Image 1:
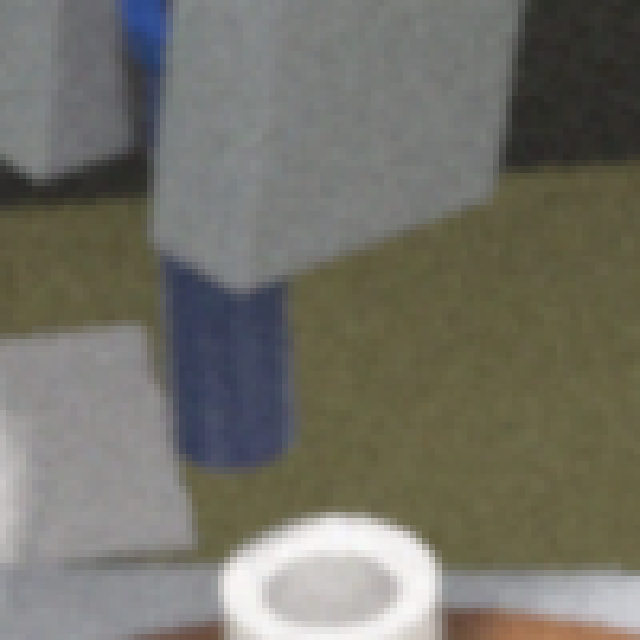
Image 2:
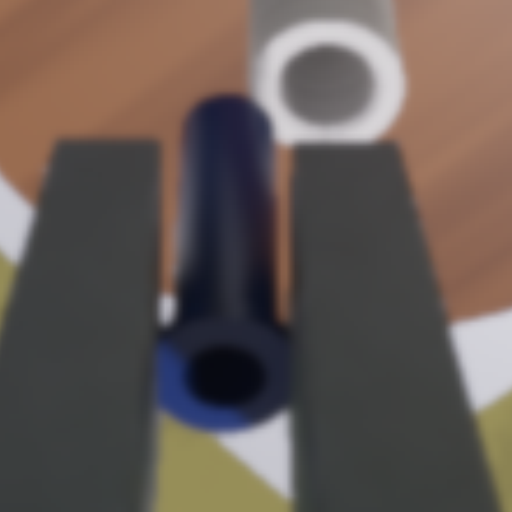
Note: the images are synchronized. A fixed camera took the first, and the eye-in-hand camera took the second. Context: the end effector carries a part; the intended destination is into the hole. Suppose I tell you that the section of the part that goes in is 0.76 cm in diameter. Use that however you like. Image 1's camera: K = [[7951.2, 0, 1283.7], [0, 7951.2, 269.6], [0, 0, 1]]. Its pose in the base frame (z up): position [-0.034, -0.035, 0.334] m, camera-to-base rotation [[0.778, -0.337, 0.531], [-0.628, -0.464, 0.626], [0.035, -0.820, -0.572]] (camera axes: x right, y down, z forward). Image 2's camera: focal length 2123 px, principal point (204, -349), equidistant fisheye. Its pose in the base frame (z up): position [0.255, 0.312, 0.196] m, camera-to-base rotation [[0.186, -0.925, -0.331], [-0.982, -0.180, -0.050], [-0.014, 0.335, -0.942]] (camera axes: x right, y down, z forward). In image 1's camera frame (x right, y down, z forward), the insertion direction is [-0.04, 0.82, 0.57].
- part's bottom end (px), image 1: (233, 433)
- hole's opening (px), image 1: (330, 582)
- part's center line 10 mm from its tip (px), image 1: (225, 295)
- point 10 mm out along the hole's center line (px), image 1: (324, 447)
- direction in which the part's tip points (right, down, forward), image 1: [-0.03, 0.82, 0.57]
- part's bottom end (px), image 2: (228, 133)
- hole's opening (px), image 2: (326, 88)
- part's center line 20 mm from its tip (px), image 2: (226, 283)
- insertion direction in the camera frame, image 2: [0.01, -0.33, 0.94]
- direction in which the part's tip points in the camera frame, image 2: [0.02, -0.33, 0.94]
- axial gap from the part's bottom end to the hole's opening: 7.0 mm
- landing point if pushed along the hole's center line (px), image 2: (229, 87)
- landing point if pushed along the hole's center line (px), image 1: (237, 527)

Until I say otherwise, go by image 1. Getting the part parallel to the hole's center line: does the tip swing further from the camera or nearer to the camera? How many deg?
0°

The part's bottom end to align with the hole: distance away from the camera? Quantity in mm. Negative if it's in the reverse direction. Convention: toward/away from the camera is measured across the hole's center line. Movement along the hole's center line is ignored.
-5.9

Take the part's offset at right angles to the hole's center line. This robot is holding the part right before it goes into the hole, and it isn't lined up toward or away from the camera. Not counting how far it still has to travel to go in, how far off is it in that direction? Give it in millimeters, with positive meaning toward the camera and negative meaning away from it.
-5.9 mm

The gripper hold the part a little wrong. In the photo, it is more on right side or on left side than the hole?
Left side

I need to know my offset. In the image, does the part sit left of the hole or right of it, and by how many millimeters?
Left of it, 5.3 mm

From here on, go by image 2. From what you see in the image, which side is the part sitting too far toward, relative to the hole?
The left

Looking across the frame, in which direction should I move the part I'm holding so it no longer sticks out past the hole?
To the right.
